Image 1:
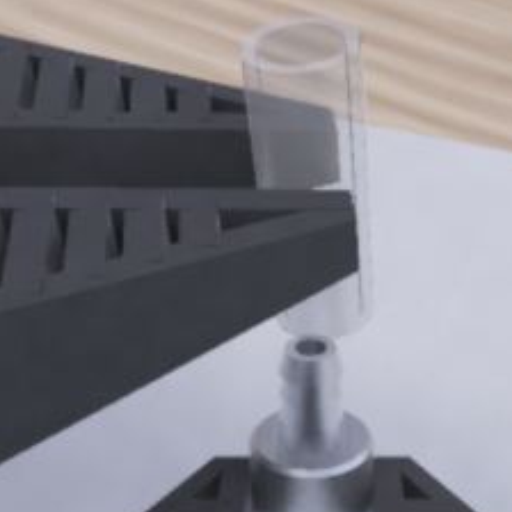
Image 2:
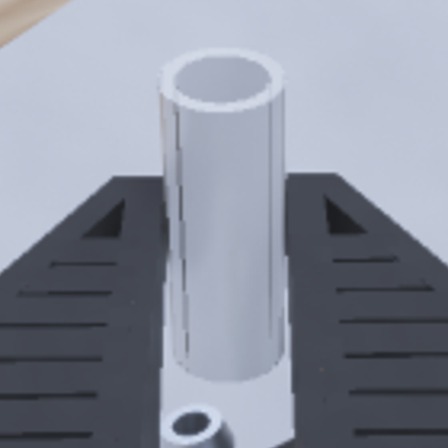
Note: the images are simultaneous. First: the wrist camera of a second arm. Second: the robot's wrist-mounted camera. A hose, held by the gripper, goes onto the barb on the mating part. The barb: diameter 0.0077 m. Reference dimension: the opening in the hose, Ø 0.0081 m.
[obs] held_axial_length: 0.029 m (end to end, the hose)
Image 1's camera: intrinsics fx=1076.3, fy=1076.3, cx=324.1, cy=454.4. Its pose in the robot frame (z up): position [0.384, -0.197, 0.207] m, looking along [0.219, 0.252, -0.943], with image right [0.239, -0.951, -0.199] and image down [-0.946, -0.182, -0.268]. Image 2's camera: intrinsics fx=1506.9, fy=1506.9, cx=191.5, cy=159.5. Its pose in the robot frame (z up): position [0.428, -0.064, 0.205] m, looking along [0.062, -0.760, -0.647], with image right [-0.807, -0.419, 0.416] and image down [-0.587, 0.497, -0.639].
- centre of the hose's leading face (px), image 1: [324, 309]
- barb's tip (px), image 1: [310, 347]
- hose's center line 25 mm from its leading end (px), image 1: [304, 89]
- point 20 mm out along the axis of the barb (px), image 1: [309, 178]
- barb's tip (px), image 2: [191, 423]
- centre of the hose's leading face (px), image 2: [228, 347]
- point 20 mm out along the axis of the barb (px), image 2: [147, 249]
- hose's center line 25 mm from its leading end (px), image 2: [222, 121]
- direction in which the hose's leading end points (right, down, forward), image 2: [0.03, 0.84, 0.55]
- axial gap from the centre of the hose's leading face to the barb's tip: 7 mm
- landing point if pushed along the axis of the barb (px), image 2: [242, 409]
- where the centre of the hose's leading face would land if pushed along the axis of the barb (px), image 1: [324, 369]
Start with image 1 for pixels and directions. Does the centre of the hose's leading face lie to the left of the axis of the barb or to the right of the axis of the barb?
right
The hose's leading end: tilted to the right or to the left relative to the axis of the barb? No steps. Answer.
right
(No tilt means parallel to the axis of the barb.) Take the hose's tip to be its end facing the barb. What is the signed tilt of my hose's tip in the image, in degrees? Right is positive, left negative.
4°
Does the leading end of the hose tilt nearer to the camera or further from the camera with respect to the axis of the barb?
further
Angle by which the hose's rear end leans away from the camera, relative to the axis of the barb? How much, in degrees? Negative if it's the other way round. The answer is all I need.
-10
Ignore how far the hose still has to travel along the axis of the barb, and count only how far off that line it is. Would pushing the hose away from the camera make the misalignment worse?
No
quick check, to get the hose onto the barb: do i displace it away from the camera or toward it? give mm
away from the camera, 5 mm
